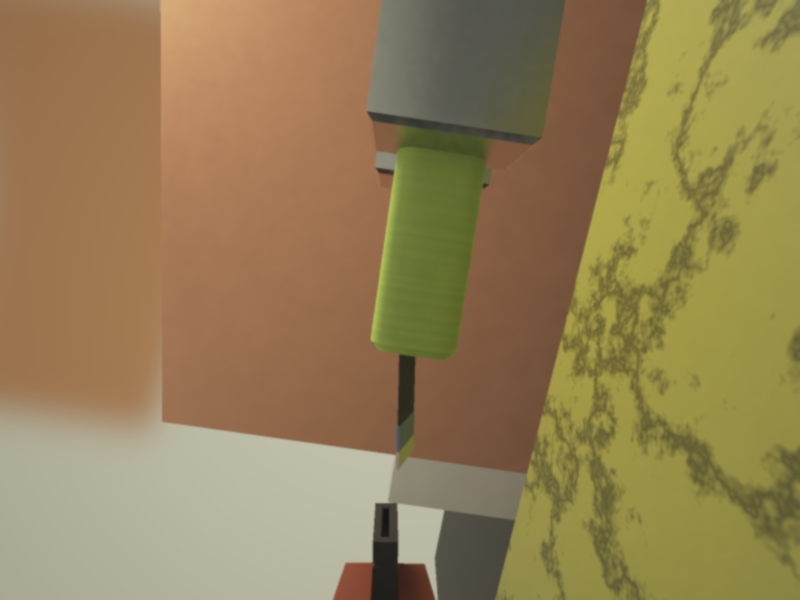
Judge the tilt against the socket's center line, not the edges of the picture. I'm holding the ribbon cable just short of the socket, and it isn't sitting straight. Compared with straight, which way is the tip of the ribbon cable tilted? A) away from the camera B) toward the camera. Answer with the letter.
A
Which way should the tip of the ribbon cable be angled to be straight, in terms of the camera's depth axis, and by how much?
Toward the camera, 3°
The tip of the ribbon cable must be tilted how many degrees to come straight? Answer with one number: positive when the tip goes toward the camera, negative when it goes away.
+3°
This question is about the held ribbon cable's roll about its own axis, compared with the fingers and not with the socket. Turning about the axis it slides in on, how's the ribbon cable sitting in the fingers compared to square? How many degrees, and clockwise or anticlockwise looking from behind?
21 degrees clockwise
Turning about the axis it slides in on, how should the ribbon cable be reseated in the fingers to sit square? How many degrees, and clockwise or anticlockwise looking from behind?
21 degrees anticlockwise
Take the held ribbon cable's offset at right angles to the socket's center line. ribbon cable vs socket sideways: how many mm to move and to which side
4.1 mm, left
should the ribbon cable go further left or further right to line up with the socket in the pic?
further left
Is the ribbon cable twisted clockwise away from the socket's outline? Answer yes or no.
Yes
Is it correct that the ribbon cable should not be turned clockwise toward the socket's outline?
Yes
